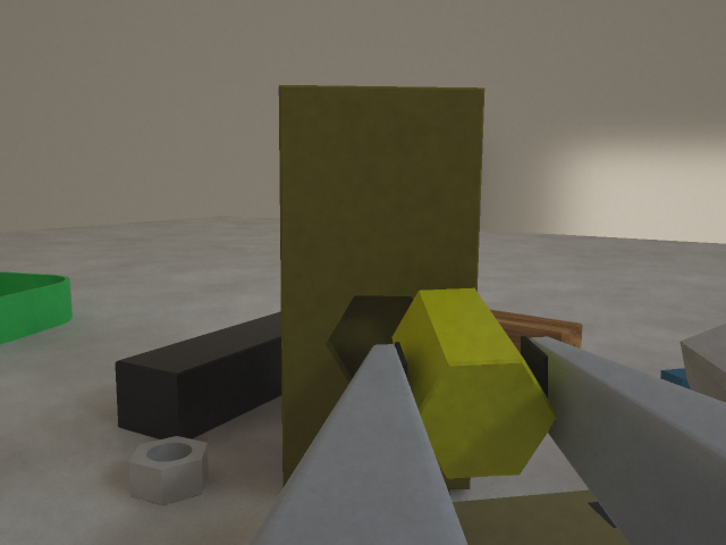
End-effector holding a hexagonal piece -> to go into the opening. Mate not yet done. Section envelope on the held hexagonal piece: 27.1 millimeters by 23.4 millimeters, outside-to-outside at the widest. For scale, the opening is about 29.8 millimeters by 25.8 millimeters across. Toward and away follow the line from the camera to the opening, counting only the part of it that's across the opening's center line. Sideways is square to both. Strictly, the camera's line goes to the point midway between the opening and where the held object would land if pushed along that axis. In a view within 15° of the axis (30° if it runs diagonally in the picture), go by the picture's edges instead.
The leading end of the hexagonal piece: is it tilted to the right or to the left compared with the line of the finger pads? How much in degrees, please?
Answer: 0°

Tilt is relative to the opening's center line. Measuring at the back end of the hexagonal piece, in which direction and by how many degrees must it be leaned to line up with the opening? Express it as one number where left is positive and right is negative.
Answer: -3°

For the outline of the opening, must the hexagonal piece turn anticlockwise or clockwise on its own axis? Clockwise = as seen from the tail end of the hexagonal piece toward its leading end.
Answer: clockwise

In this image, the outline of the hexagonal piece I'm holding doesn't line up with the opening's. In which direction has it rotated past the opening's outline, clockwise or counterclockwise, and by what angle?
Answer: Counterclockwise, 3°.

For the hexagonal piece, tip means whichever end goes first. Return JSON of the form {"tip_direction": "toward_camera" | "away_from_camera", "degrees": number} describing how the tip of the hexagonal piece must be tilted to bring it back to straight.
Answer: {"tip_direction": "away_from_camera", "degrees": 6}

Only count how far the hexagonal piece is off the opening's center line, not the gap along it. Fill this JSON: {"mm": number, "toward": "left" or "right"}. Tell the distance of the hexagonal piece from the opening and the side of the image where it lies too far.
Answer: {"mm": 16.1, "toward": "right"}

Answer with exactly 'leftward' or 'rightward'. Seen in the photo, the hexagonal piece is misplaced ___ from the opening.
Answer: rightward
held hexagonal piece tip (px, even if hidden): (446, 333)
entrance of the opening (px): (382, 344)
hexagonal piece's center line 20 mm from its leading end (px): (460, 366)
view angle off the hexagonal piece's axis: 23°
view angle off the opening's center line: 16°
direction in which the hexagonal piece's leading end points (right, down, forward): [-0.03, -0.26, 0.96]
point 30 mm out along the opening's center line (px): (391, 379)
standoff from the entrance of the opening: 1.09 cm
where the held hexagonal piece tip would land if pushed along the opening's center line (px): (439, 323)
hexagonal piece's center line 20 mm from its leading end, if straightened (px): (461, 356)
